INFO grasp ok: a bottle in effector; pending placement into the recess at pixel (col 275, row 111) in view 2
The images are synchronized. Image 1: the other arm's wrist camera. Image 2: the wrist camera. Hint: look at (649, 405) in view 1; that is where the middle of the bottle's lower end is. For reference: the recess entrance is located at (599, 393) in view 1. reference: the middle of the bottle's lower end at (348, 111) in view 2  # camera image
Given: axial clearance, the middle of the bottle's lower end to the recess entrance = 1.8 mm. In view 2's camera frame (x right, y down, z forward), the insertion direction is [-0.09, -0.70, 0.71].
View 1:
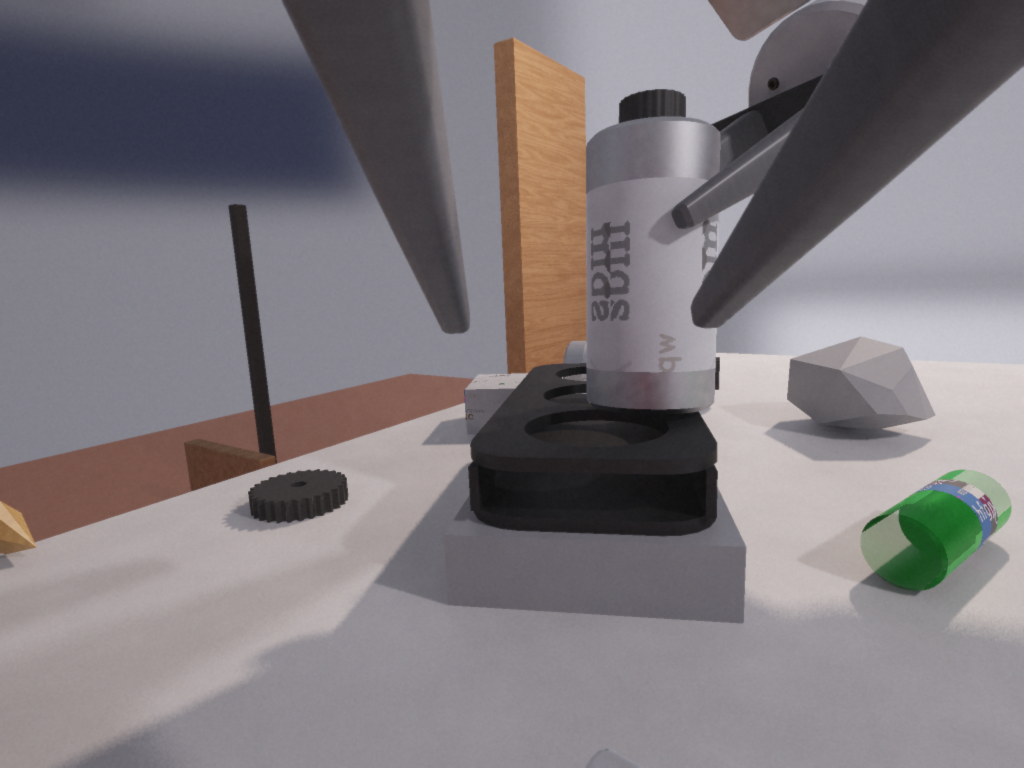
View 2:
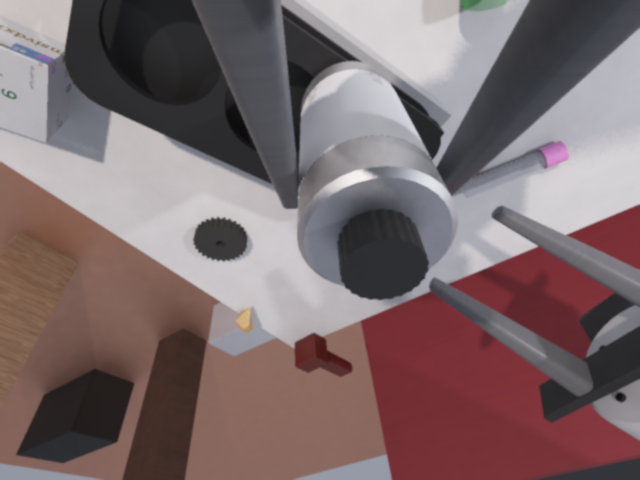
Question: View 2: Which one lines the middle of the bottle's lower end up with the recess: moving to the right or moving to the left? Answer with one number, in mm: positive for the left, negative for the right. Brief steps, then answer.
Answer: Leading end at (348, 111), recess at (275, 111)
Gap along the axis ≈ 1.8 mm
Pushed straight in, it lands at (347, 109)
Its miss has a component of 71.5 px to the right
Scale that way ≈ 2.04 px/mm
Offset = 71.5 / 2.04 = 35.0 mm
Final answer: 35.0
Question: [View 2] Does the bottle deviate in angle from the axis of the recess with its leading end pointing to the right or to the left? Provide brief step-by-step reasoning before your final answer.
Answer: Leading end at (348, 111)
50 mm back along its center line: (359, 161)
If it were straight, that would be at (366, 167)
The difference has a component of 6.8 px to the left
At about 2.6 px/mm, that's 6.8 / 2.6 = 2.6 mm
Its back end leans asin(2.6 / 50) = 3° that way, so its leading end points to the right
Final answer: Right
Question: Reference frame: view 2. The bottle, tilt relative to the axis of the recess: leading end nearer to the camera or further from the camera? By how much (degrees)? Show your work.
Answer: Leading end at (348, 111)
50 mm back along its center line: (359, 161)
If it were straight, that would be at (366, 167)
The difference has a component of 6.7 px nearer to the camera
At about 2.2 px/mm, that's 6.7 / 2.2 = 3.0 mm
Its back end leans asin(3.0 / 50) = 3° that way, so its leading end points further from the camera
Final answer: 3 deg further
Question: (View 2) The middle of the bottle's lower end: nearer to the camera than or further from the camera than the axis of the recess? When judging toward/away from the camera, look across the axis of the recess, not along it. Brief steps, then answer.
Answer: View 2: leading end at (348, 111), recess at (275, 111)
View 1: leading end at (649, 405), recess at (599, 393)
Let g be the gap along the axis, d the offset away from view 2's camera, and s the offset to the right in view 2
s ≈ 35.0 mm
In view 2 it looks -2.0 mm out along the axis: 0.41 g + 0.89 d - 0.21 s = -2.0
In view 1 it looks -4.4 mm out along the axis: 0.98 g - 0.13 d - 0.16 s = -4.4
Solving: g = 1.9 mm, d = 5.1 mm
Final answer: Further
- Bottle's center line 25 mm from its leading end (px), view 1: (649, 337)
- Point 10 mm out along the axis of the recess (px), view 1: (598, 370)
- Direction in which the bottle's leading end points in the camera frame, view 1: [0.02, 0.99, 0.11]
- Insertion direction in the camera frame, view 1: [0.04, 0.98, 0.18]
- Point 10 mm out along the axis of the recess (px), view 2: (275, 121)
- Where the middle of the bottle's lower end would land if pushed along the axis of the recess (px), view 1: (648, 409)
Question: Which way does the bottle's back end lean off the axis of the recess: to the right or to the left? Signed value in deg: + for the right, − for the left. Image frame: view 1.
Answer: 1
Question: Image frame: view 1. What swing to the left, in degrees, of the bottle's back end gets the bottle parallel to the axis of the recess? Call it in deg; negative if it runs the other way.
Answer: 1
